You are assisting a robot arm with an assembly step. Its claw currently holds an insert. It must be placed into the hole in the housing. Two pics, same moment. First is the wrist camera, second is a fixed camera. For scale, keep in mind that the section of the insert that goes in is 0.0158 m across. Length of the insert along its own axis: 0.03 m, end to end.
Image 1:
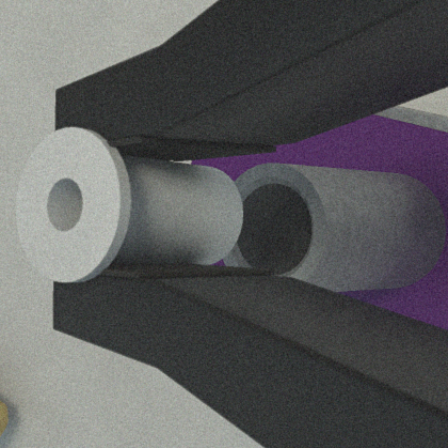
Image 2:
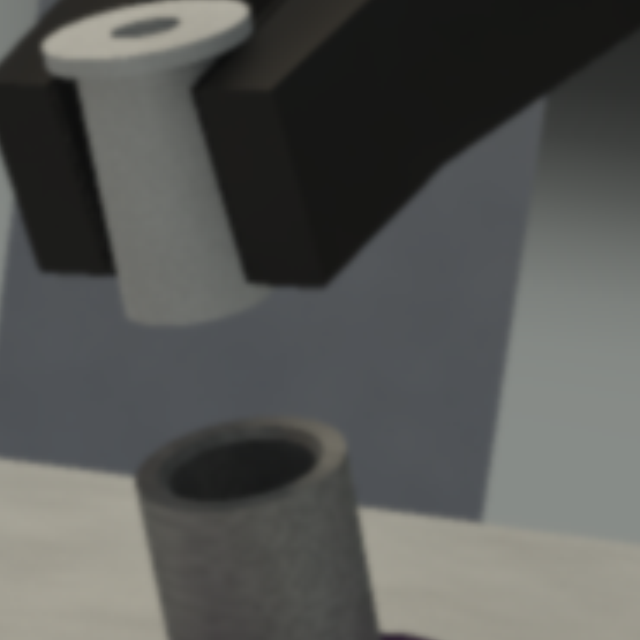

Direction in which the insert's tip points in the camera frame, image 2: [0.16, 0.92, 0.37]
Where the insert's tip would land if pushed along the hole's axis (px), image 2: (230, 456)
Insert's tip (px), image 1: (202, 216)
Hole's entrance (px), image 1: (268, 229)
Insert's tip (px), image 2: (199, 298)
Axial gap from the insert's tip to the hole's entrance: 18.5 mm

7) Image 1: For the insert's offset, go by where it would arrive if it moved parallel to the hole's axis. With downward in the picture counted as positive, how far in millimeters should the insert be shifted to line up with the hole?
+2.0 mm

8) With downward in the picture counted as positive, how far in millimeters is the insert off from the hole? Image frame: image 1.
-2.0 mm
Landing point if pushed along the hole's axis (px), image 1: (274, 217)
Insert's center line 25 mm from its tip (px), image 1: (88, 206)
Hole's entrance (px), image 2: (240, 462)

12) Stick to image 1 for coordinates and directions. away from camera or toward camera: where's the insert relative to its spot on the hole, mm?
toward camera, 1.3 mm

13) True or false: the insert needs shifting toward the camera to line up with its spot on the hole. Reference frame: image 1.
False
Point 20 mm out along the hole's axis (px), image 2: (206, 291)

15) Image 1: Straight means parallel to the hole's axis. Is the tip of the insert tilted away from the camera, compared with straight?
Yes

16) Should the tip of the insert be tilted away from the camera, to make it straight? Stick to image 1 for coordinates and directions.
No
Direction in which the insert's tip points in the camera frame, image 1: [0.77, 0.04, 0.63]

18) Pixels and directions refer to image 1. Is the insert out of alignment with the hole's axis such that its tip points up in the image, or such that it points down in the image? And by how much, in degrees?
Down, 2 degrees

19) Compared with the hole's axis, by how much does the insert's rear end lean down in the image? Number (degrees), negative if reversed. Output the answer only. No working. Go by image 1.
-2
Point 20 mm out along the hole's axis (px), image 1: (189, 228)
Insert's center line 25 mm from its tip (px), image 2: (154, 70)

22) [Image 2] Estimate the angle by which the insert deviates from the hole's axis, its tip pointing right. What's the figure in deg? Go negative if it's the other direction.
0
